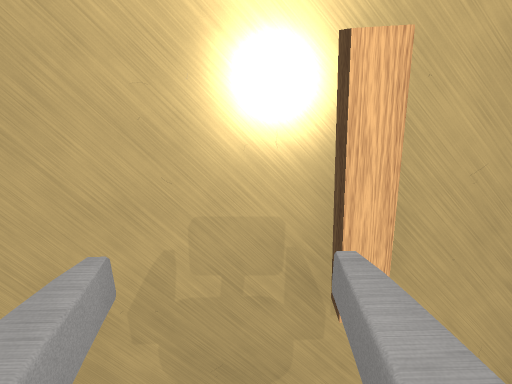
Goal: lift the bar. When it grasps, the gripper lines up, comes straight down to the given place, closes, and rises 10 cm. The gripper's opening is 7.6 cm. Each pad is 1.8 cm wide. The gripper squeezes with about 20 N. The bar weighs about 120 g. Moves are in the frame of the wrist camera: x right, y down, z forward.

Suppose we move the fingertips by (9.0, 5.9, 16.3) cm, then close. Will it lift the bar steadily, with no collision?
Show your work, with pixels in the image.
Open fingertips: (307, 302) and (401, 299)
Their height above the table: 0.9 cm
Way in: clear.
The fingers overlap it by 2.0 cm from their tips.
Width at the pads: 3.4 cm
Once gripped, the pads press on it head-on.
Weight: about 120 g
Center of mass: (364, 189), 9.8 cm horizontally from the middle of where it's gripped
The pads can hold that.
Answer: Yes
